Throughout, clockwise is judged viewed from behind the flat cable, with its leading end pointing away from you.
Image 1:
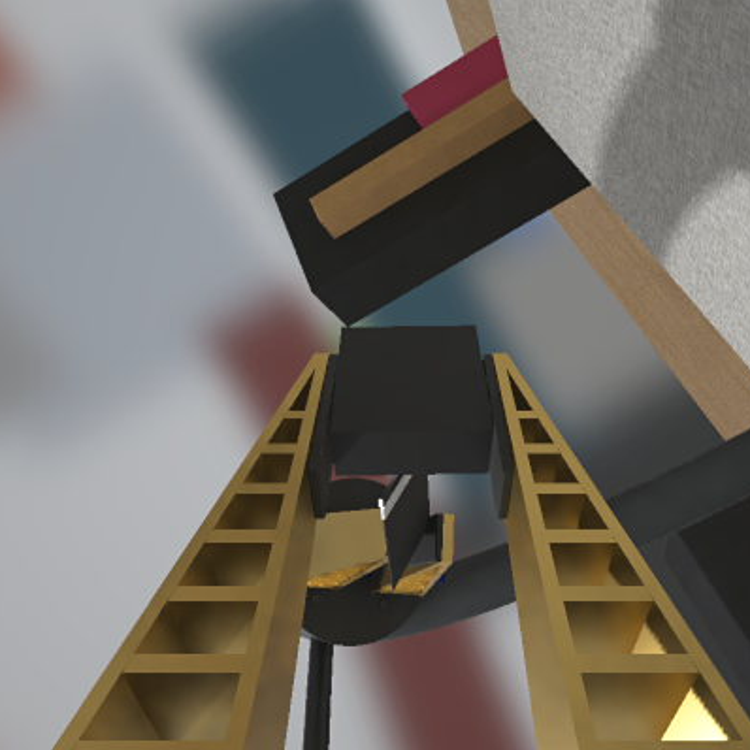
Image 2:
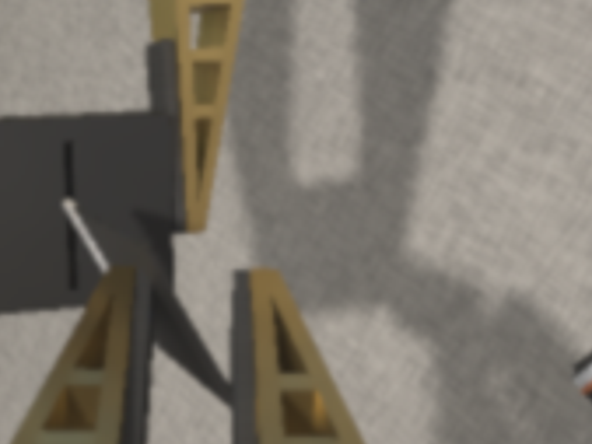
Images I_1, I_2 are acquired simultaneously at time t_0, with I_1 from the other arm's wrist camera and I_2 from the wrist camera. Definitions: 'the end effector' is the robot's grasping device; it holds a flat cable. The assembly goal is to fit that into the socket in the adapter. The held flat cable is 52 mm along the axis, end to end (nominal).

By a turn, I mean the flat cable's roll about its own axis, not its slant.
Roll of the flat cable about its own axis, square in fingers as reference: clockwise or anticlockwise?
anticlockwise

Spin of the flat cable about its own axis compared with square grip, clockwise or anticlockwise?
anticlockwise
